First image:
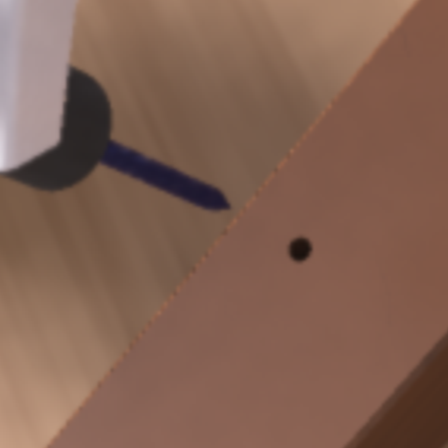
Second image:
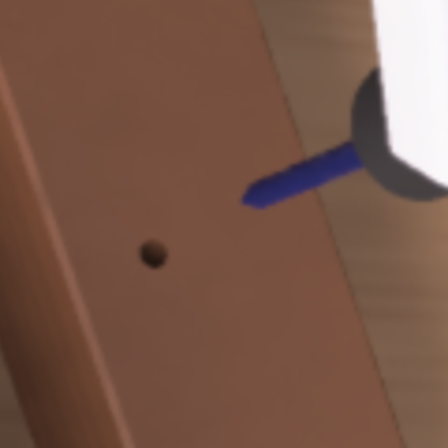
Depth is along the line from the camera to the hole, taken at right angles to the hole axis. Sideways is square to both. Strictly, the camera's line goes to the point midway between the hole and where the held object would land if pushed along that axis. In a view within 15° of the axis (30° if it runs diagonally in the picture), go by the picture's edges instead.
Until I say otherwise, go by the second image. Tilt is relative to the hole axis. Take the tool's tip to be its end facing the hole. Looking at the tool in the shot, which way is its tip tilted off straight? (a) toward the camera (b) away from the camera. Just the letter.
b
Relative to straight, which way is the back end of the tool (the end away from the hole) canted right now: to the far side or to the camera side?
Camera side
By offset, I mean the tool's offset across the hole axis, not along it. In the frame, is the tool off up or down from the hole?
up
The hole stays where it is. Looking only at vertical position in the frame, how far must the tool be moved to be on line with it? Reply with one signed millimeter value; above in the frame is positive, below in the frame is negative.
-1.1 mm
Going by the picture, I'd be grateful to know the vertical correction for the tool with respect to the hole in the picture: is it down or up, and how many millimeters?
Down, 1.1 mm
